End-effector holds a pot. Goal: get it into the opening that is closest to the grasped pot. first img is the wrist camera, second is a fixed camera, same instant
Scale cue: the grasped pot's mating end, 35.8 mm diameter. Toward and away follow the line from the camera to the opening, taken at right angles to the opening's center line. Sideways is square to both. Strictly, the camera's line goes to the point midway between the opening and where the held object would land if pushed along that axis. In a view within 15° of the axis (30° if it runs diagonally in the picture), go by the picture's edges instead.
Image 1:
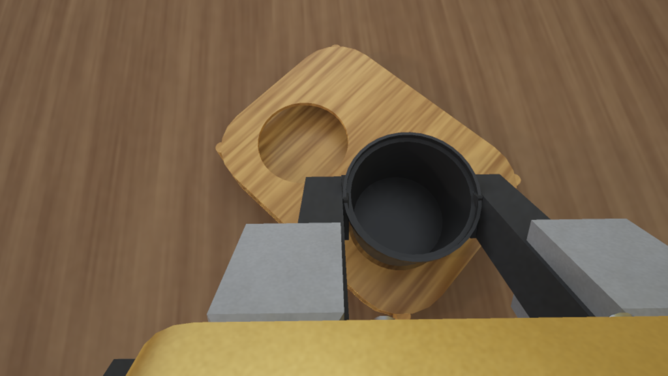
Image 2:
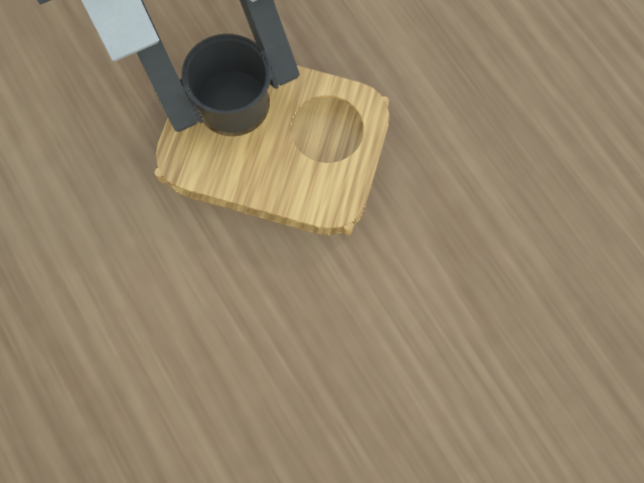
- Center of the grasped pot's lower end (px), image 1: [397, 218]
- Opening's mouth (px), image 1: [396, 220]
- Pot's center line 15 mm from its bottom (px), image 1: [404, 206]
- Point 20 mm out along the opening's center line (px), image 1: [405, 203]
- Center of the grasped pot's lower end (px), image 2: [233, 101]
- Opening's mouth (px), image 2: [233, 102]
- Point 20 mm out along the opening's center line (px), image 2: [228, 83]
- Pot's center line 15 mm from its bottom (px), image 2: [229, 87]
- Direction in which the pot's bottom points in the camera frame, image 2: [-0.03, 0.27, 0.96]
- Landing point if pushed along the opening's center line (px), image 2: [233, 102]
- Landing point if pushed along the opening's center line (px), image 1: [396, 220]

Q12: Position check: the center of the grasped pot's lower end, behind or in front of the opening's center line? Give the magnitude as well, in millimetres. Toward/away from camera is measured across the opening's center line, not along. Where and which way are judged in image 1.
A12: 0 mm

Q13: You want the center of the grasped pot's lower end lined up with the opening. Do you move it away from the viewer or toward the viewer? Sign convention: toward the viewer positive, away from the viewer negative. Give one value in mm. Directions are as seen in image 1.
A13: 0
